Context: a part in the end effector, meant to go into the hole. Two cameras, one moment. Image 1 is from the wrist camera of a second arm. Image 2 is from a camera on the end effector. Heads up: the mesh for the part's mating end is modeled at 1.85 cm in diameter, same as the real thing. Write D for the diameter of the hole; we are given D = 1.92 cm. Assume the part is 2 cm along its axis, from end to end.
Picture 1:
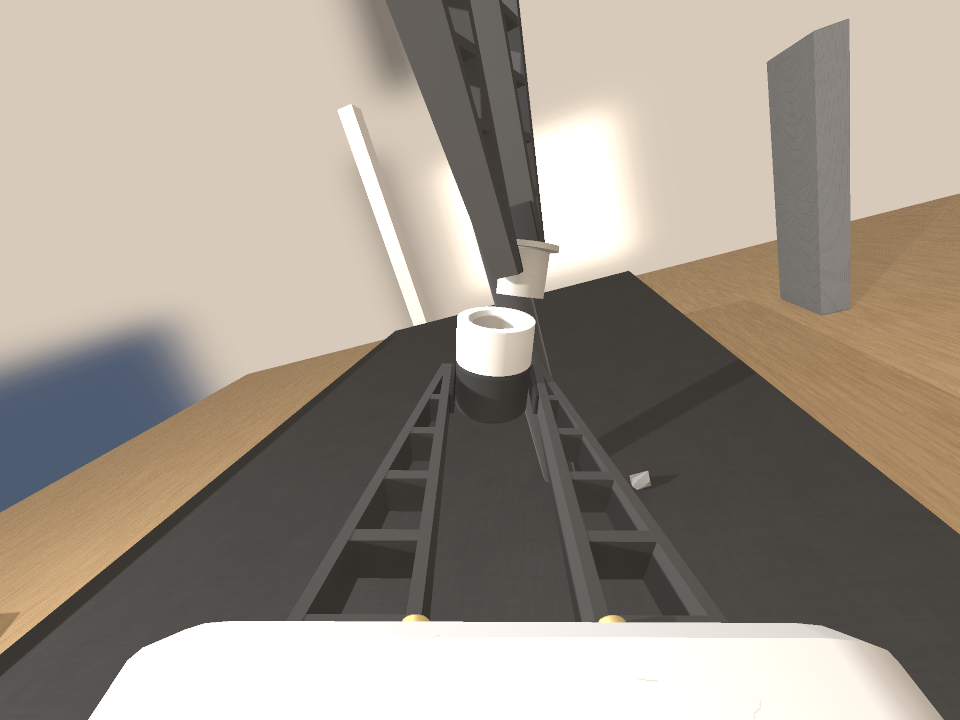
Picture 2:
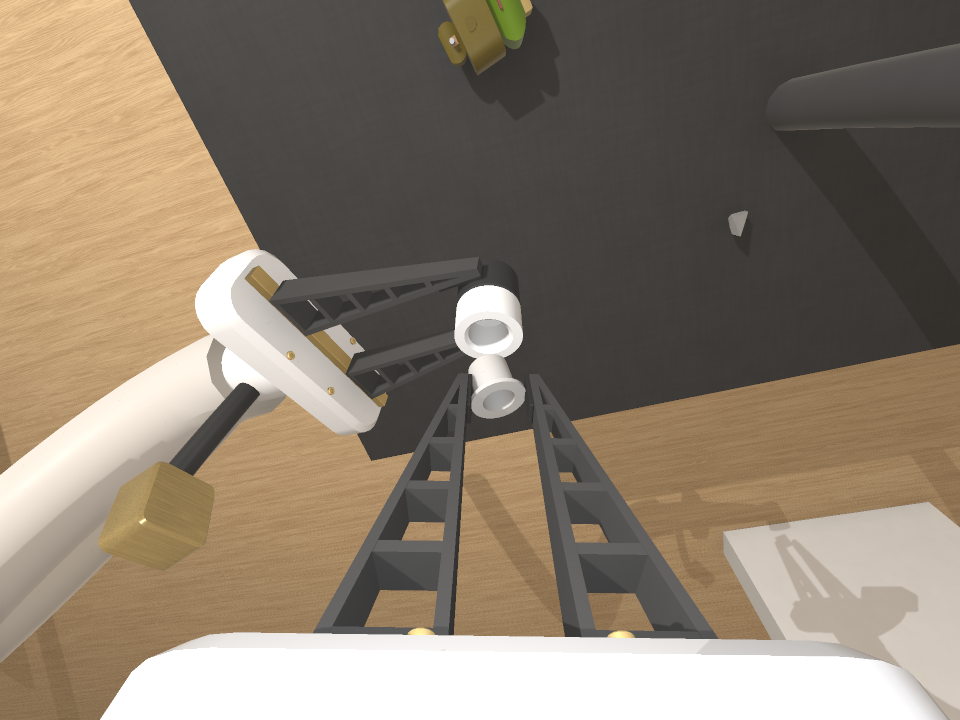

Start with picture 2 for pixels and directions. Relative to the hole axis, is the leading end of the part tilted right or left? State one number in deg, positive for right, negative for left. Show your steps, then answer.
Leading end at [487, 368]
10 mm back along its center line: [493, 384]
If it were straight, that would be at [487, 385]
The difference has a component of 5.6 px right
At about 2.21 px/mm, that's 5.6 / 2.21 = 2.5 mm
Its tail end leans asin(2.5 / 10) = 14° that way, so its leading end points left
So: -14

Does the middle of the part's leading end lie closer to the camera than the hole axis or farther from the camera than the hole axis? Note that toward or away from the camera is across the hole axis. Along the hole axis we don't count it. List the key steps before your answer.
Picture 2: leading end at [487, 368], hole at [488, 337]
Picture 1: leading end at [519, 295], hole at [496, 318]
Let g be the gap along the axis, d the offset away from picture 2's camera, and s the offset to the right in picture 2
s ≈ -0.5 mm
In picture 2 it looks 14.6 mm out along the axis: 0.7 g + 0.71 d = 14.6
In picture 1 it looks 9.4 mm out along the axis: 0.94 g - 0.12 d + 0.31 s = 9.4
Solving: g = 11.4 mm, d = 9.4 mm
So: farther

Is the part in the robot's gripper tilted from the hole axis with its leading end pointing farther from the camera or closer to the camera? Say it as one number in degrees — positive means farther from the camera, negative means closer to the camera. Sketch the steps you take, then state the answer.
Leading end at [487, 368]
10 mm back along its center line: [493, 384]
If it were straight, that would be at [487, 385]
The difference has a component of 0.4 px closer to the camera
At about 1.38 px/mm, that's 0.4 / 1.38 = 0.3 mm
Its tail end leans asin(0.3 / 10) = 2° that way, so its leading end points farther from the camera
So: 2
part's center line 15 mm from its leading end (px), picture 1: [524, 256]
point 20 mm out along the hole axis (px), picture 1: [499, 270]
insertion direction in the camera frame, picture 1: [-0.04, 0.90, 0.43]
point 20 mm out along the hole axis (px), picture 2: [488, 369]
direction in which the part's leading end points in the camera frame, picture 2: [-0.24, -0.70, 0.67]
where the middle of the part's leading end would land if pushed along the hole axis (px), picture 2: [487, 350]
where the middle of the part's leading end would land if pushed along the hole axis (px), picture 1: [517, 323]

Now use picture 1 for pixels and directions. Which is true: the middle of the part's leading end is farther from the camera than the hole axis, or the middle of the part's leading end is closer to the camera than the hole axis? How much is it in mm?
closer, 3.5 mm
